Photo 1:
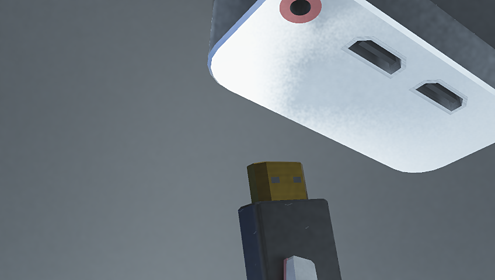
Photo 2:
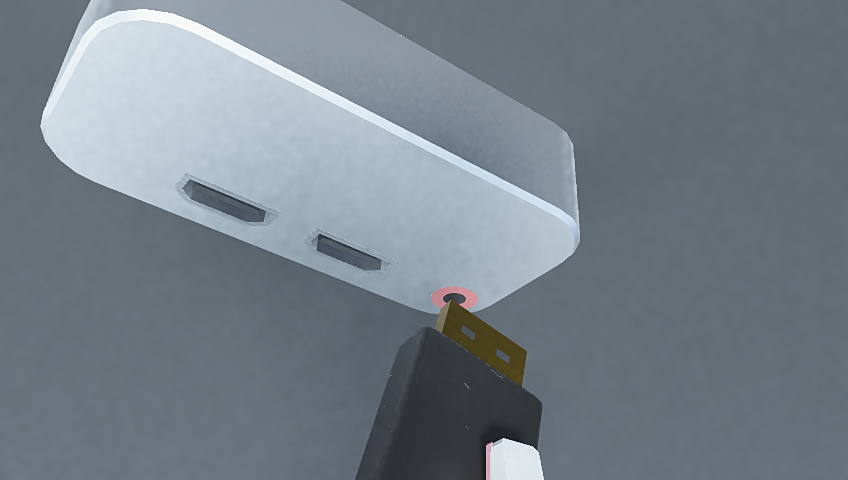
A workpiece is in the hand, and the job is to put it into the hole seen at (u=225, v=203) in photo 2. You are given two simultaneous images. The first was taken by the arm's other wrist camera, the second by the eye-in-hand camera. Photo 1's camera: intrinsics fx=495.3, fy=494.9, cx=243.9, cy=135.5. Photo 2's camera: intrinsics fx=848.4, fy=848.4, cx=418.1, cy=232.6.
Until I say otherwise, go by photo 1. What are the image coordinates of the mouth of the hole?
(442, 95)
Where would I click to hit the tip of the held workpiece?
(277, 163)
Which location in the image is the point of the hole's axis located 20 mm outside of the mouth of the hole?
(459, 164)
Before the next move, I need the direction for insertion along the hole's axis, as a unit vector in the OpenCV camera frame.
[0.03, -0.83, 0.56]
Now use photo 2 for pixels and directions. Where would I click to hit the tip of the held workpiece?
(480, 332)
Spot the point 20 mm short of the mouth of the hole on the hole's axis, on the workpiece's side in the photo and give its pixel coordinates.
(201, 311)
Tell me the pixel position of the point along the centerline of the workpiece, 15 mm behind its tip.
(463, 408)
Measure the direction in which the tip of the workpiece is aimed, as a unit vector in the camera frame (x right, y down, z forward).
[0.21, -0.58, 0.79]
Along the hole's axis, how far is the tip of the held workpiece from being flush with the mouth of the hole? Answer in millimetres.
21.4 mm
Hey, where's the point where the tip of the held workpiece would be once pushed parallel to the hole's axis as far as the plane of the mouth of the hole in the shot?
(481, 214)
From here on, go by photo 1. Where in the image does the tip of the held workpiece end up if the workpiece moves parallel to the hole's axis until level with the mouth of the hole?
(277, 90)
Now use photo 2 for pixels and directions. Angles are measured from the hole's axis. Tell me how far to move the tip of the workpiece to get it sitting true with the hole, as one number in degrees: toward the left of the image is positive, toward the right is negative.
12°
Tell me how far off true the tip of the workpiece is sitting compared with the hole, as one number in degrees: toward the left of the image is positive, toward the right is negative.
-12°
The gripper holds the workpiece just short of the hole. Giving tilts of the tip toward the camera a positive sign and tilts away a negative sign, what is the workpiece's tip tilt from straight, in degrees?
-18°
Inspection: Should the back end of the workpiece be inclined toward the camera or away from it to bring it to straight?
The back end should be inclined 18° away from the camera.
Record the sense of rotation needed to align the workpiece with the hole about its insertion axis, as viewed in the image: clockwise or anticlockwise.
clockwise
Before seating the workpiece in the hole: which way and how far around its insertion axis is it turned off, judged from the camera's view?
counterclockwise 3°
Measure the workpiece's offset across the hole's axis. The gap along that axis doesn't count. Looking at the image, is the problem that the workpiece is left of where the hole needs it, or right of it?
It's right of it.
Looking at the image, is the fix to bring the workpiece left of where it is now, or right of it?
The fix is to bring it left.
